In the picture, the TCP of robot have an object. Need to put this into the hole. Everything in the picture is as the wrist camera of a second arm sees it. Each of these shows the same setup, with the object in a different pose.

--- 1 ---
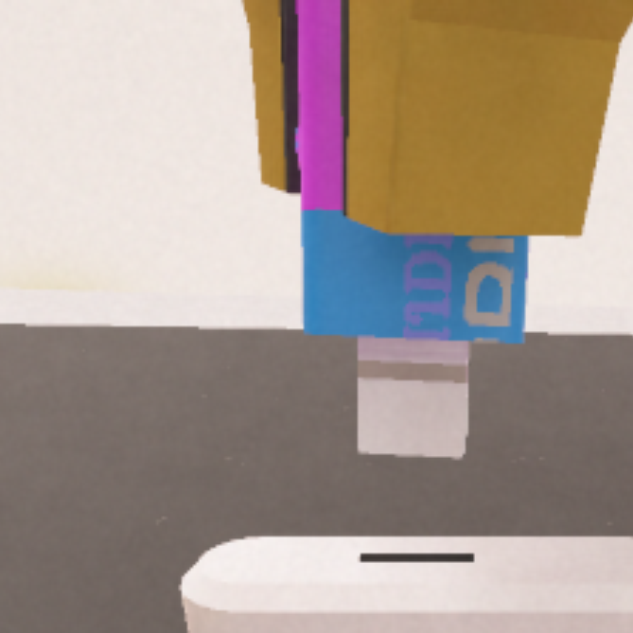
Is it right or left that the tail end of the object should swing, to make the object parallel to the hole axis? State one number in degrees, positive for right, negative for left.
-3
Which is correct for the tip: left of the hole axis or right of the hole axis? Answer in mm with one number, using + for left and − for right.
0
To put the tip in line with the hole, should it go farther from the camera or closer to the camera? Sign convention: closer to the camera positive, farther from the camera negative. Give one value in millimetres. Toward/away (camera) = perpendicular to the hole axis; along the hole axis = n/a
+8

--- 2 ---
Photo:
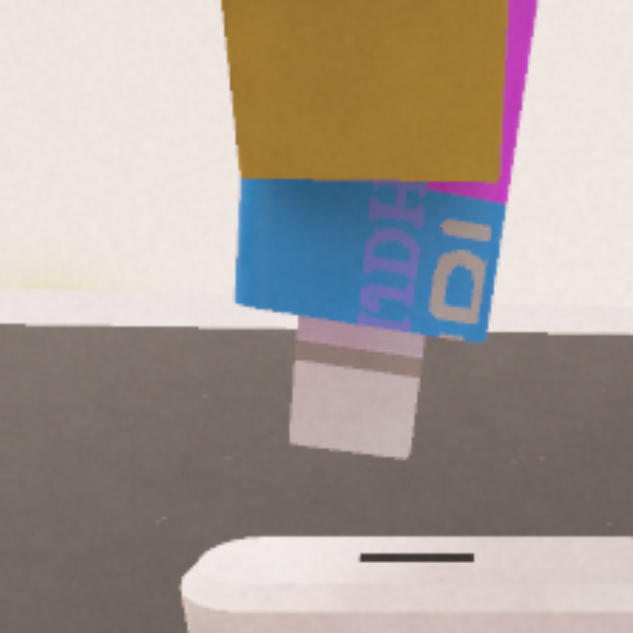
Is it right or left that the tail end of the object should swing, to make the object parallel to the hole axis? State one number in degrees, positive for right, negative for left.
-10
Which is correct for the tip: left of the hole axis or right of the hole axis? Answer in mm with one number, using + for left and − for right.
+5
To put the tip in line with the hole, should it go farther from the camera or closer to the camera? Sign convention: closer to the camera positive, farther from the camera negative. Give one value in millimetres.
+1

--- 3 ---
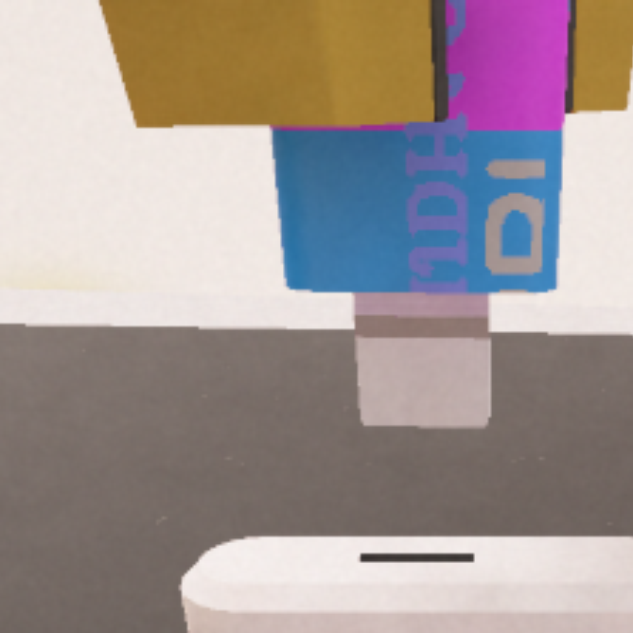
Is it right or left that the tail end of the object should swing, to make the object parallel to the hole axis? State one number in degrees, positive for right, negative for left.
0
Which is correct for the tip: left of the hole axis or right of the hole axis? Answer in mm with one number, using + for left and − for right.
-1
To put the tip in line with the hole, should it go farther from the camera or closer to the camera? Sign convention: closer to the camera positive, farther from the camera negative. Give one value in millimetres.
-3
